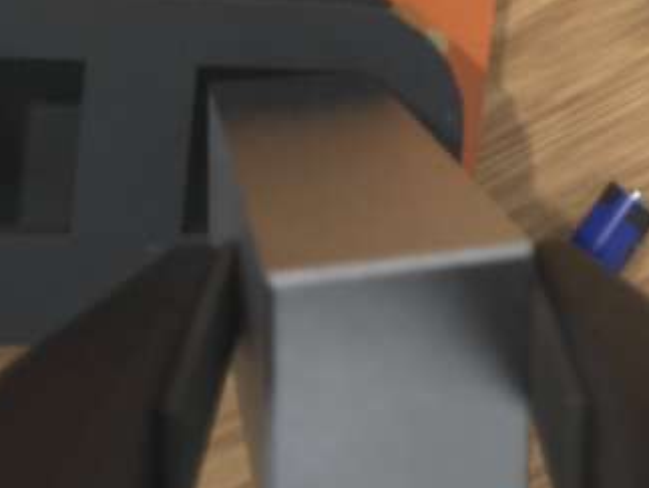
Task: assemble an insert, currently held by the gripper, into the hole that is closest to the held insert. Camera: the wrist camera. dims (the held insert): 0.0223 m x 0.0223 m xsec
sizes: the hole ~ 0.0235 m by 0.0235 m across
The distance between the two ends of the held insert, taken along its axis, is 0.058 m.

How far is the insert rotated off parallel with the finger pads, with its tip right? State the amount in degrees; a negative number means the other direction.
-14
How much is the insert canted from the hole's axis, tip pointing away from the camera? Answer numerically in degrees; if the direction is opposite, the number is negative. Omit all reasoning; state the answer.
1
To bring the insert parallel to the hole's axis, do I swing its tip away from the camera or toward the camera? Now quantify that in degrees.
toward, 1°
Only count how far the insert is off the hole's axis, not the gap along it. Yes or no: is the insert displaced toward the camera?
No
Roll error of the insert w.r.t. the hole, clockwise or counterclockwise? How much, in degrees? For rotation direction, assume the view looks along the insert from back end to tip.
counterclockwise, 5°
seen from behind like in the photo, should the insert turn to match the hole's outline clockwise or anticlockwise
clockwise
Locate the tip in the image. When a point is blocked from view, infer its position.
(290, 155)
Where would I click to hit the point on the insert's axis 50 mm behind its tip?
(381, 347)
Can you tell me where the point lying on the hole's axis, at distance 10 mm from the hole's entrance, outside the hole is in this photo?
(282, 180)
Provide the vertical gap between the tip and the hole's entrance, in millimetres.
1 mm
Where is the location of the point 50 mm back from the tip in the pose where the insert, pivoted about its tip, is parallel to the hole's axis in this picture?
(354, 368)
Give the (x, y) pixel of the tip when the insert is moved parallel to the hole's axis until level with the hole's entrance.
(289, 152)
